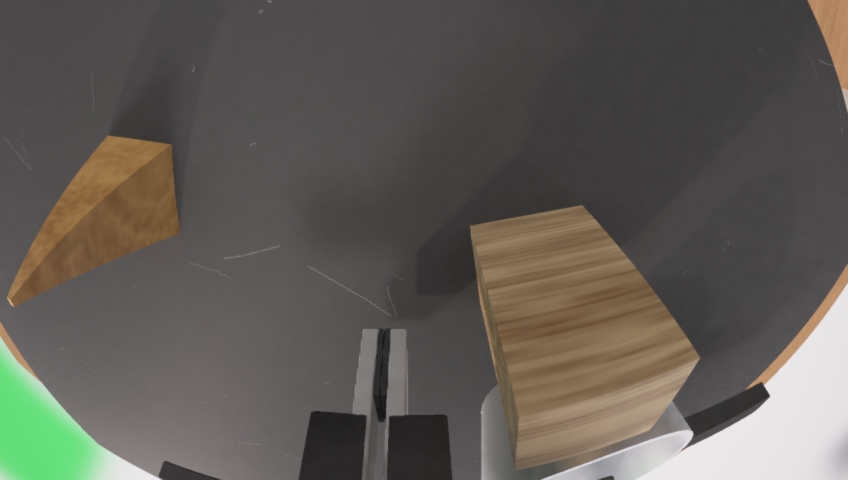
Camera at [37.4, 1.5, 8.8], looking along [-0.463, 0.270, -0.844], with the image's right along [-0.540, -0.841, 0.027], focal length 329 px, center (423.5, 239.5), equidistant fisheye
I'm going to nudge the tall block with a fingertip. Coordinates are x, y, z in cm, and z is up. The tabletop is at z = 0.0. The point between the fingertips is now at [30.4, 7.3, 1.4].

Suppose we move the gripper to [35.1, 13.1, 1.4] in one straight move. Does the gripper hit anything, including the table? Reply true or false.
false

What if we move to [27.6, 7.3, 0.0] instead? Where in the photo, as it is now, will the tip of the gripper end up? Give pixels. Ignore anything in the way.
[427, 354]

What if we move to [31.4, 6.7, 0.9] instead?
[384, 311]

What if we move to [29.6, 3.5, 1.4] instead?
[493, 315]
